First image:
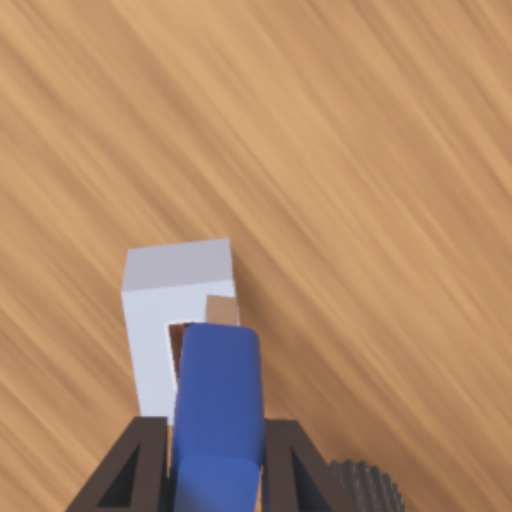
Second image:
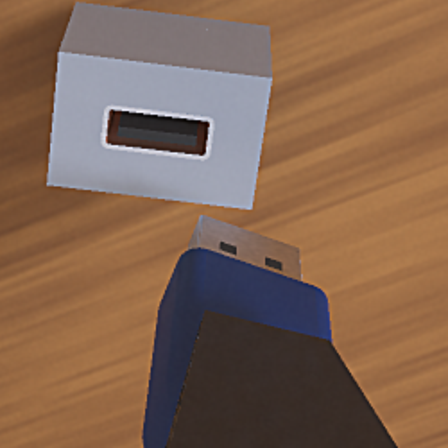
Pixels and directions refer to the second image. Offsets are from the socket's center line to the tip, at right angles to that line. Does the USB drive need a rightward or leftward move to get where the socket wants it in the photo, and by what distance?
Leftward, 11 mm
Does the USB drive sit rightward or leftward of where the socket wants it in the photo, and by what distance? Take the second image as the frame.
Rightward, 11 mm
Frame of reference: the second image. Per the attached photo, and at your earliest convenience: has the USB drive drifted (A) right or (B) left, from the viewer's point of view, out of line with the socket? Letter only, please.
A
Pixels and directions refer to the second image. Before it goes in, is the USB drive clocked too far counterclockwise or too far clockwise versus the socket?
clockwise
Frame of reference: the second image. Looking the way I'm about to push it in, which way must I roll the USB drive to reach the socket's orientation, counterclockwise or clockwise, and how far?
Counterclockwise, 13°.
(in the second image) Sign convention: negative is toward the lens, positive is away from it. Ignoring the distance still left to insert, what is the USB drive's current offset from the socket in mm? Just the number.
7
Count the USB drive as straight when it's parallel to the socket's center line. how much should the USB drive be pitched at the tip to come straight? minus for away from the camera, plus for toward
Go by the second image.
+2°
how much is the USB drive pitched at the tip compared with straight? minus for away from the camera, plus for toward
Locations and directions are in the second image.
-2°
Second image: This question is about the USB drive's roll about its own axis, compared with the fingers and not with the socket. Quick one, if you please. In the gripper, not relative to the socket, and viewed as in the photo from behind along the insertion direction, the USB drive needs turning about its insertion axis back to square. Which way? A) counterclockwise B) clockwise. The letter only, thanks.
A
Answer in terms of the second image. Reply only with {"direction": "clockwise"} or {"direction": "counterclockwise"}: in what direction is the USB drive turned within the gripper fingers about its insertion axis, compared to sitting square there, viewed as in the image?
{"direction": "clockwise"}
